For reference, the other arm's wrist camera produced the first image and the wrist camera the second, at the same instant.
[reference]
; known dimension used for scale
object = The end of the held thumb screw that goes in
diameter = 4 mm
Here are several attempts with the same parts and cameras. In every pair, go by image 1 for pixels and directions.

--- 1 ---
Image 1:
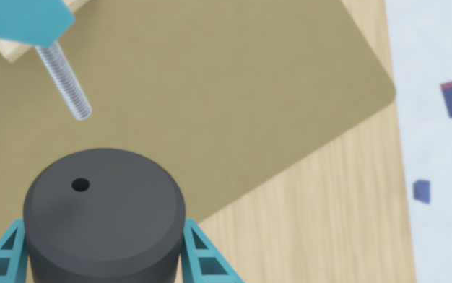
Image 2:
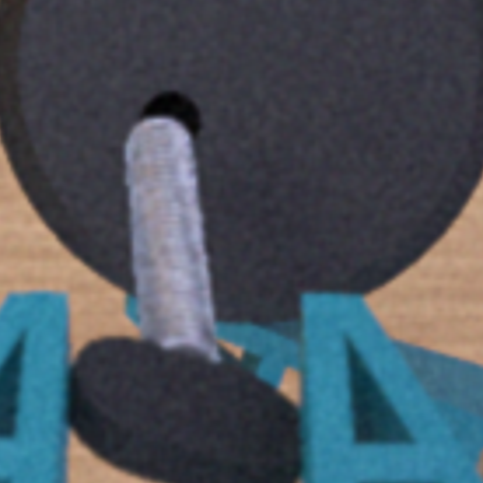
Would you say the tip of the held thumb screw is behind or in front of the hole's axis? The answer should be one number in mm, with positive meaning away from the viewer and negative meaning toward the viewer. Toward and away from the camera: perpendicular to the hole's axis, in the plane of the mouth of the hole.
+0.9
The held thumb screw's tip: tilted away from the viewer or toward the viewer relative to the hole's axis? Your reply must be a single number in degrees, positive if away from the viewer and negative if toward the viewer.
+9
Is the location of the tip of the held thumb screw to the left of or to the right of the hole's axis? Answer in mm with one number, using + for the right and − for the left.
+1.0
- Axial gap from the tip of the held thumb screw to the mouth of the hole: 20.5 mm

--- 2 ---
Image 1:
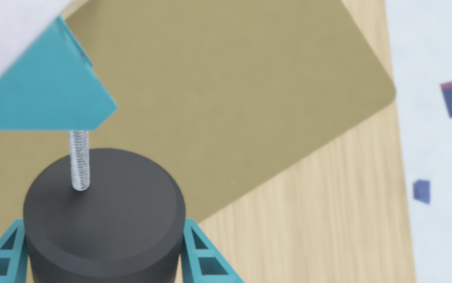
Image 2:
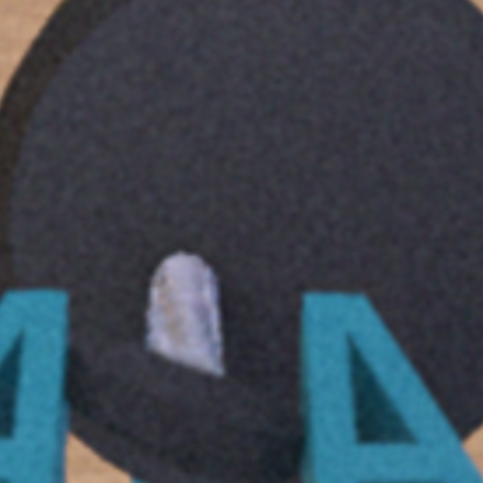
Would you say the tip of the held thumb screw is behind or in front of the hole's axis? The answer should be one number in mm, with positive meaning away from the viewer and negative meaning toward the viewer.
0.0
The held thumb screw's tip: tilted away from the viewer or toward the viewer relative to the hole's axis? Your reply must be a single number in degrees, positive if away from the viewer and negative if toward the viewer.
0
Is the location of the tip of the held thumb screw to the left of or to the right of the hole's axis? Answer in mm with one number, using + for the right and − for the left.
0.0
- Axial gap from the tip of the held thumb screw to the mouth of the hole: 0.1 mm
